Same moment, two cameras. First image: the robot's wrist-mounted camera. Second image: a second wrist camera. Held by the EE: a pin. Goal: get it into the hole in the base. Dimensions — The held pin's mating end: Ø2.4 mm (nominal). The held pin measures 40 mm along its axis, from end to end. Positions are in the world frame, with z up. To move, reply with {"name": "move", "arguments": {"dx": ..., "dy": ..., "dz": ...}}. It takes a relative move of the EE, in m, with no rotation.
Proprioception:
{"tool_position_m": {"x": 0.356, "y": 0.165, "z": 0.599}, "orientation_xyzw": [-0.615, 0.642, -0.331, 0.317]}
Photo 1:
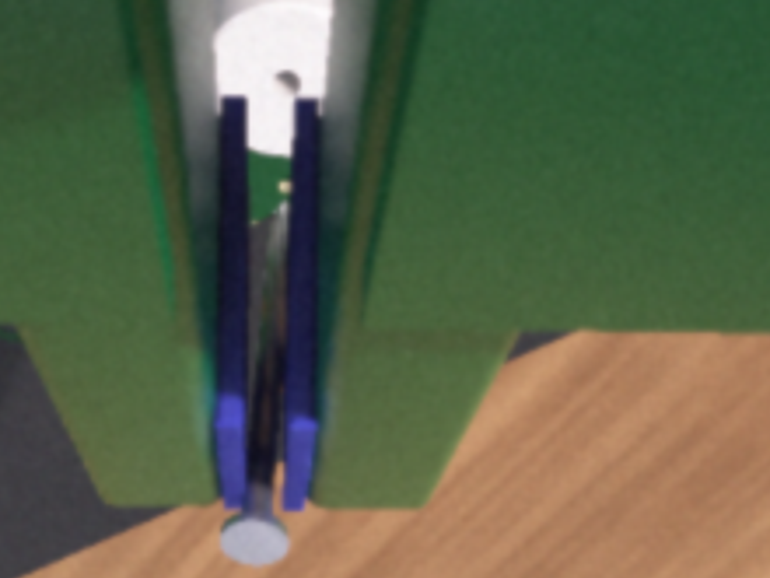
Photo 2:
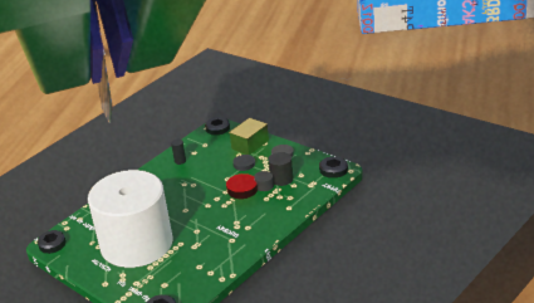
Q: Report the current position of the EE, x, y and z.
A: {"x": 0.356, "y": 0.165, "z": 0.599}

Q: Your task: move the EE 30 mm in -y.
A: {"name": "move", "arguments": {"dx": 0.000, "dy": -0.030, "dz": 0.000}}
